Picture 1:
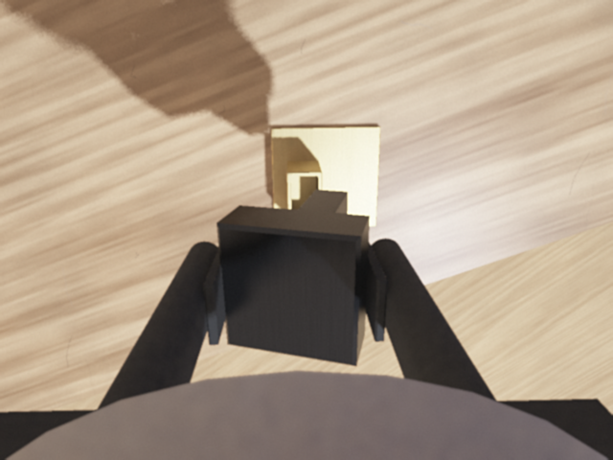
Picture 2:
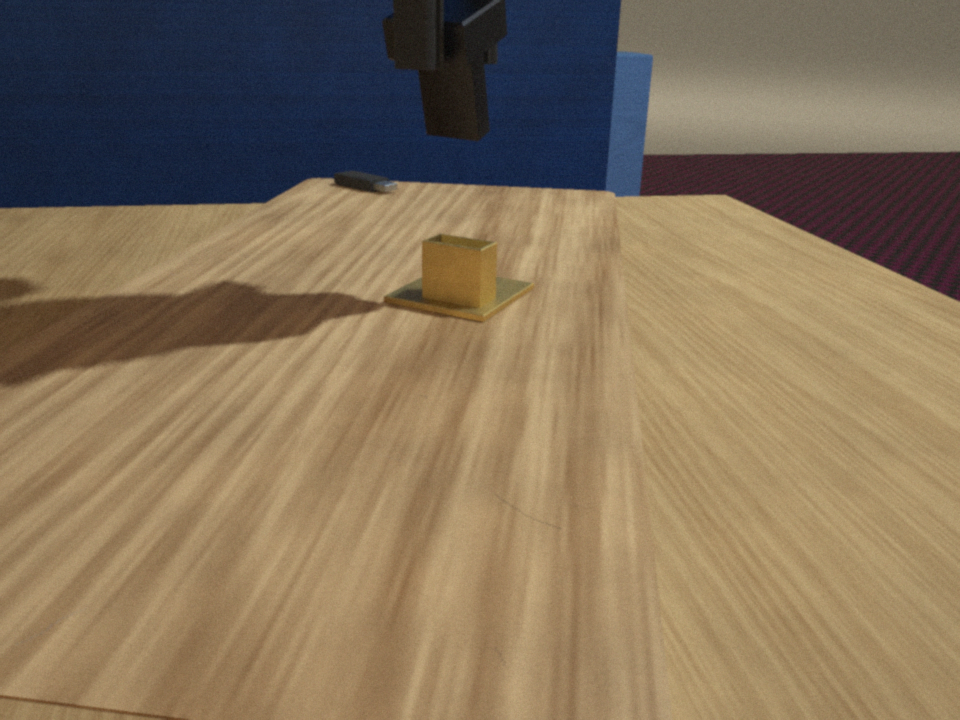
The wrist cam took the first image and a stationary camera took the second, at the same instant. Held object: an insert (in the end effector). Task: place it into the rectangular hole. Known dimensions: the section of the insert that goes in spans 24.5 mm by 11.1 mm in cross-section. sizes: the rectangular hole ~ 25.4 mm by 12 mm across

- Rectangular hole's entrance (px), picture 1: (304, 204)
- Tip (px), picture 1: (331, 225)
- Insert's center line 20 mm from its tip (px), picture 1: (316, 248)
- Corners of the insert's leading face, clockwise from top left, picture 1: (315, 189), (348, 191), (346, 259), (315, 256)
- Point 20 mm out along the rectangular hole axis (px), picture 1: (306, 219)
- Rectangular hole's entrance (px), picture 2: (459, 241)
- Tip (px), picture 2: (458, 132)
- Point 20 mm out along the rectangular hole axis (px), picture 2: (460, 194)
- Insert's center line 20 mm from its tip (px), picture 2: (452, 84)
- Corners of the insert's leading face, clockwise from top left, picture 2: (425, 134), (438, 124), (490, 130), (478, 141)
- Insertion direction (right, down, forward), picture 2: [-0.02, 0.92, 0.40]
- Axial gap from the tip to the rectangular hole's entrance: 43.5 mm
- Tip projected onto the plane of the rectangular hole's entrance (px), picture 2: (457, 235)
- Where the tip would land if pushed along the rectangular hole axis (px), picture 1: (322, 191)
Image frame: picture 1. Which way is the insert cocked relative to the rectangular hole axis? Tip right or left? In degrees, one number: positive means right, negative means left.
17
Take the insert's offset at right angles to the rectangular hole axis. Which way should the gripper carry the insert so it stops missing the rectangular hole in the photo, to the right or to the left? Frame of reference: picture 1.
It should carry it to the left.
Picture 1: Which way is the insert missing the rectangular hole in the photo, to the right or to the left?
It's missing it to the right.
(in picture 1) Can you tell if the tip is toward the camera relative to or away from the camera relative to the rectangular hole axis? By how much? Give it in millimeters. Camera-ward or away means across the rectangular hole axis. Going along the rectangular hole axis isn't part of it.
Toward, 4.2 mm
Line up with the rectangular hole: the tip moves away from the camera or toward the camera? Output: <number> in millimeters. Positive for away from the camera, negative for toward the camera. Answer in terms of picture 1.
4.2
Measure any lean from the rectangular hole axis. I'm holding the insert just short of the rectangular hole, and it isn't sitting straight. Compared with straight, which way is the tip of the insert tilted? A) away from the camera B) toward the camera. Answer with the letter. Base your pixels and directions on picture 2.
A
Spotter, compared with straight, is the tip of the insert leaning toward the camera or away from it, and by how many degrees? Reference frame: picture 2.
Away from the camera, 16°
